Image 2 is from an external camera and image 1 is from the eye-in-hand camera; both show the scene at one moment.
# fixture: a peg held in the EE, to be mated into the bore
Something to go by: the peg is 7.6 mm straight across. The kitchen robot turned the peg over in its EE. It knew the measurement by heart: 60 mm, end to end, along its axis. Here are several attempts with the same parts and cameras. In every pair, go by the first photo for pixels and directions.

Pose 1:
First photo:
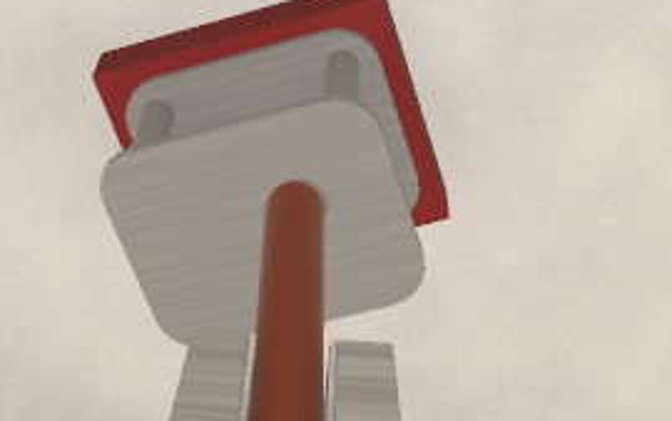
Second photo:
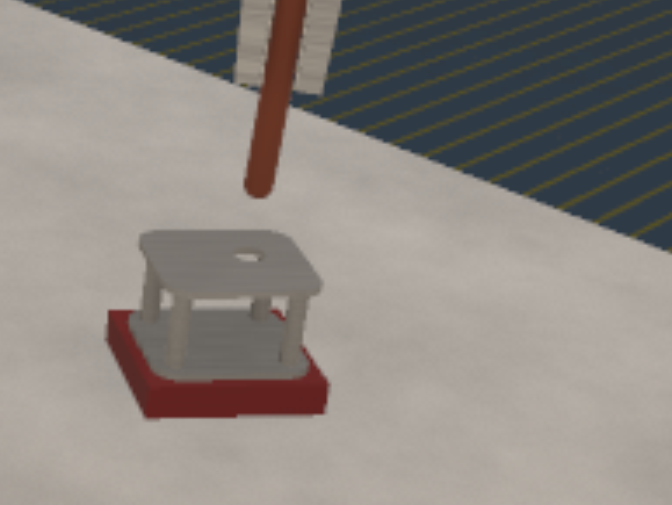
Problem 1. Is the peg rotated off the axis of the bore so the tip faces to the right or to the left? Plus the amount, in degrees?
Left, 1 degree
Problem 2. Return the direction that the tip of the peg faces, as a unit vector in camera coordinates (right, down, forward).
[0.01, -0.43, 0.90]
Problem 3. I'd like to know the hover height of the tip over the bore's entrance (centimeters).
1.20 cm

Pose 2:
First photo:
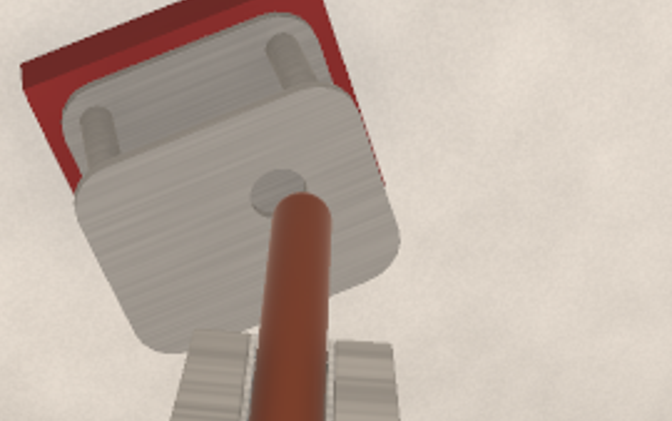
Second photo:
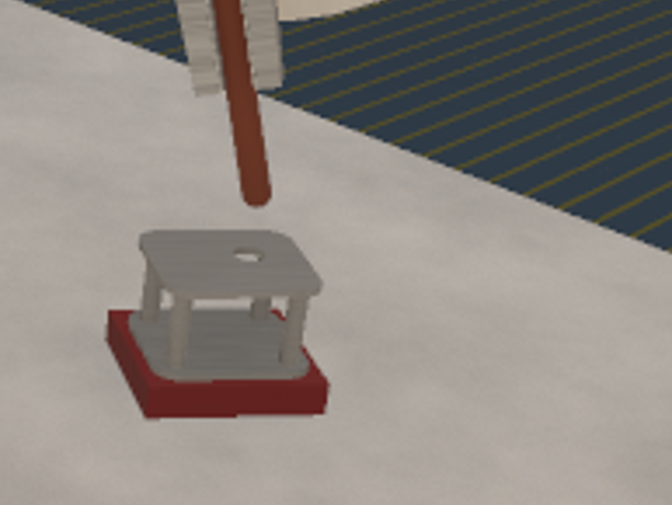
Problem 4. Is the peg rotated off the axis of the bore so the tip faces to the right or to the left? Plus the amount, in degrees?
Right, 14 degrees
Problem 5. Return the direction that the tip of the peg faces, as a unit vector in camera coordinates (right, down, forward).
[0.03, -0.37, 0.93]
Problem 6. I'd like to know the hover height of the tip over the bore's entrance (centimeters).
1.10 cm

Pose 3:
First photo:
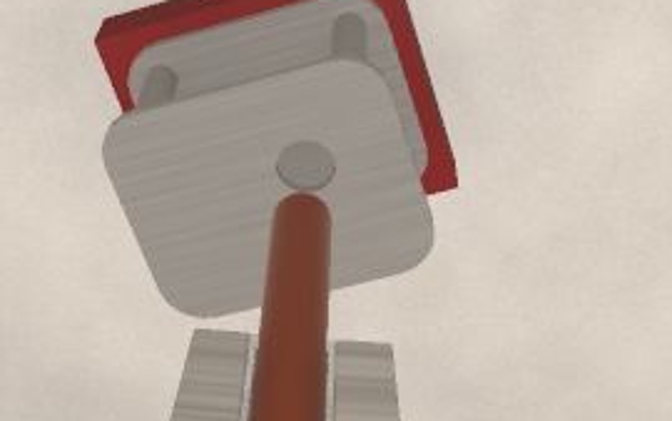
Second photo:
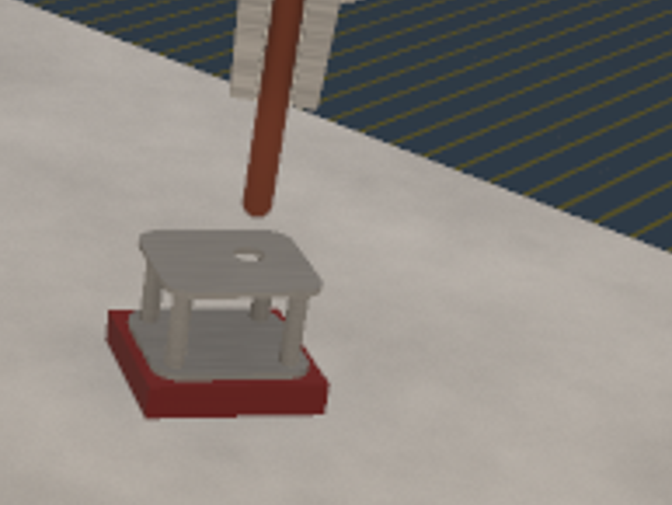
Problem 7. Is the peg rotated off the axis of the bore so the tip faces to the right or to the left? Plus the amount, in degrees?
0 degrees
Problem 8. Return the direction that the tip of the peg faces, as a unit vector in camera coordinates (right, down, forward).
[0.03, -0.37, 0.93]
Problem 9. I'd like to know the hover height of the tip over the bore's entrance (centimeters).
1.04 cm

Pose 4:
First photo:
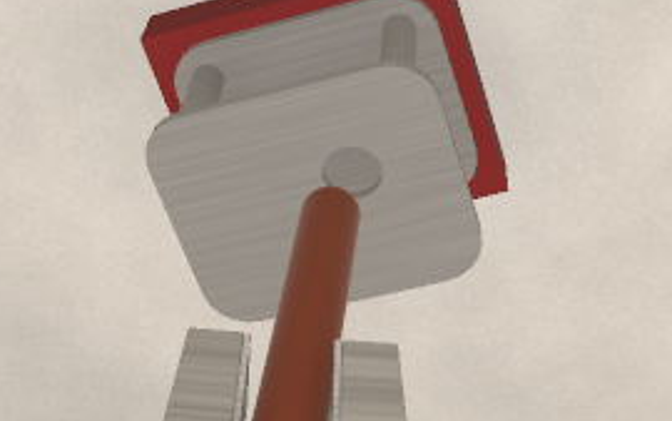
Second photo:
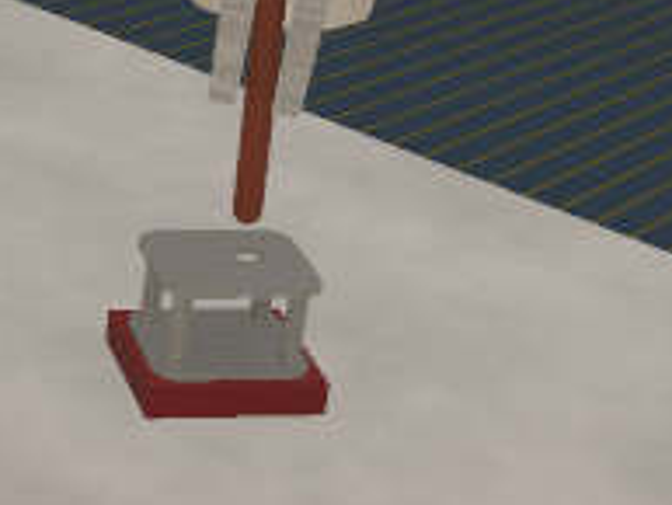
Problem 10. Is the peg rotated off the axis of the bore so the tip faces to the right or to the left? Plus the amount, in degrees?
Right, 2 degrees
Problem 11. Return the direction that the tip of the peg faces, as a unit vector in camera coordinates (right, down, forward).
[0.11, -0.41, 0.91]
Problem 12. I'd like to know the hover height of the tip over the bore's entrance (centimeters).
0.81 cm

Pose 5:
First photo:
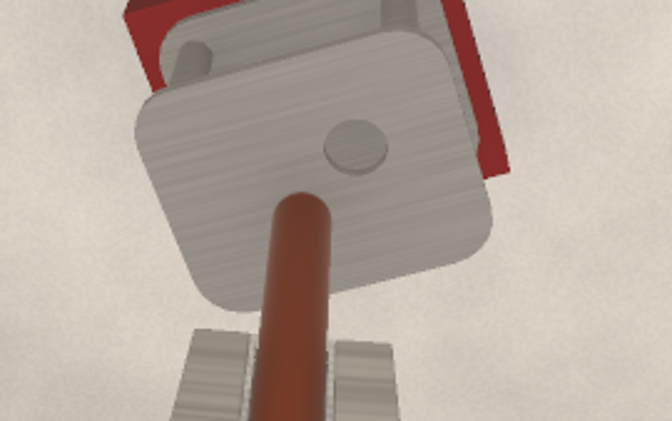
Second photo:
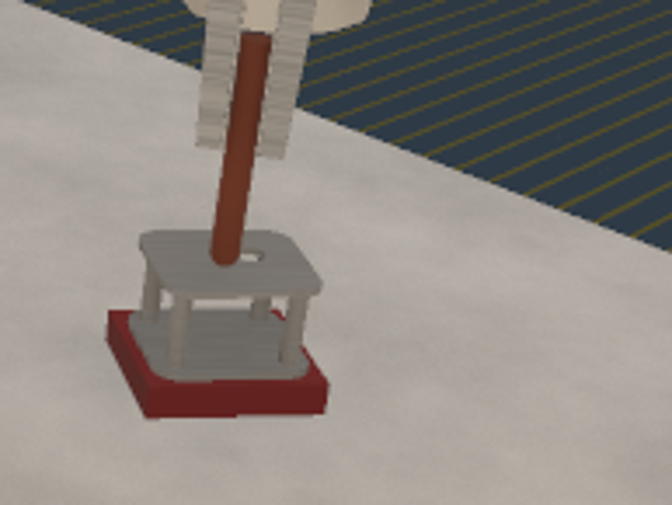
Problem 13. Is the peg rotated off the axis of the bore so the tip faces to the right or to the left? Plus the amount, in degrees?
0 degrees
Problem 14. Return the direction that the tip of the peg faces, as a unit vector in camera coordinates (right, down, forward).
[0.03, -0.37, 0.93]
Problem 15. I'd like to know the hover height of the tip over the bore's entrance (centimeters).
0.02 cm
